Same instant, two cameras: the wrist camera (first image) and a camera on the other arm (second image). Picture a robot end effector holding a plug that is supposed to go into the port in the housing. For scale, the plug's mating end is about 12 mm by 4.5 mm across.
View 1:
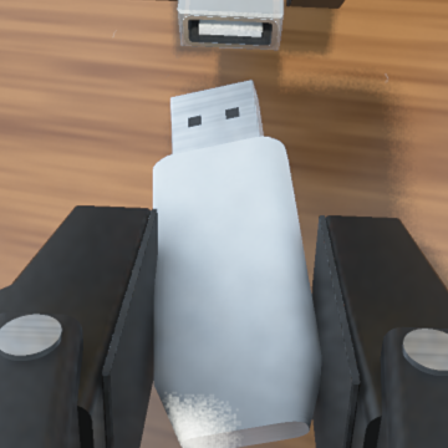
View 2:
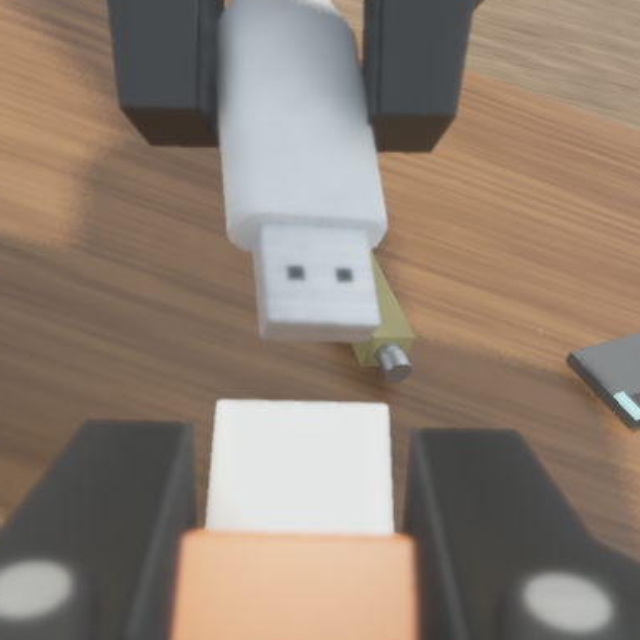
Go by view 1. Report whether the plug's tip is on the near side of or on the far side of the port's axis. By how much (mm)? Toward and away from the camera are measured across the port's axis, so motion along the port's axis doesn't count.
far side, 1.4 mm
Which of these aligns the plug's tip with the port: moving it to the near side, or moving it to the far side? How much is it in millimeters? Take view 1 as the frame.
near side, 1.4 mm
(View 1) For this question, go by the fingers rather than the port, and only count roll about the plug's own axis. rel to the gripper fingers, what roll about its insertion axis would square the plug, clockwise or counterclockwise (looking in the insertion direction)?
clockwise
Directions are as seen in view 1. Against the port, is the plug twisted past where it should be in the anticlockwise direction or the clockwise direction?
anticlockwise
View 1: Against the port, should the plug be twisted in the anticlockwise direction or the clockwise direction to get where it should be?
clockwise
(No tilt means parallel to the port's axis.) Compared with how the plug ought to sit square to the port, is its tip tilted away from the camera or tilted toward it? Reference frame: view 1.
Away from the camera
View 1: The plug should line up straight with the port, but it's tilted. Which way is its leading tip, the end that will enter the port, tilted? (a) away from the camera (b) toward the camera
a
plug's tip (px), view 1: [214, 98]
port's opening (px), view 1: [230, 32]
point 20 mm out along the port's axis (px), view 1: [223, 144]
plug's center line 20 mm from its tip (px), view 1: [225, 213]
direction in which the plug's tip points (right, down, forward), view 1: [-0.10, -0.77, 0.63]
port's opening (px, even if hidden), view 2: [302, 421]
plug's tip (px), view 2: [320, 332]
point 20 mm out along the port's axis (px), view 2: [306, 261]
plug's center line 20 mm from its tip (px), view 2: [301, 176]
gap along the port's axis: 11.5 mm
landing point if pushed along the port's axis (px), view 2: [319, 428]
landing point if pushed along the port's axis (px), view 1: [219, 37]
